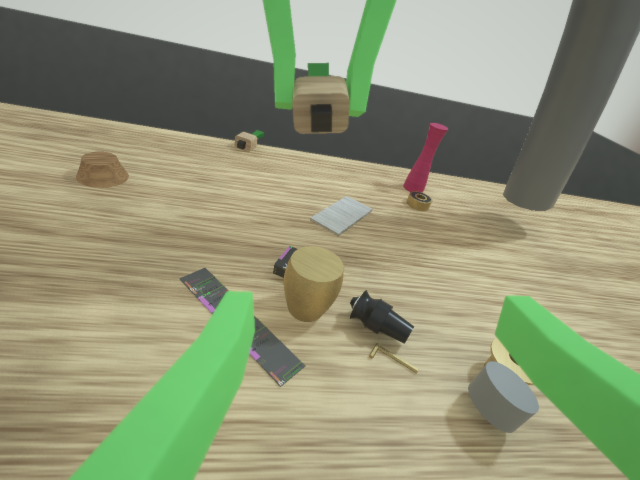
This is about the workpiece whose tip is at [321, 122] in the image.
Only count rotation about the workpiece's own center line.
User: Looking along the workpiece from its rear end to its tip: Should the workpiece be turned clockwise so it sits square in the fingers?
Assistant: no

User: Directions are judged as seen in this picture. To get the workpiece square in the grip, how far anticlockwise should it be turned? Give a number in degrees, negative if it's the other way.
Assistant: -8.4
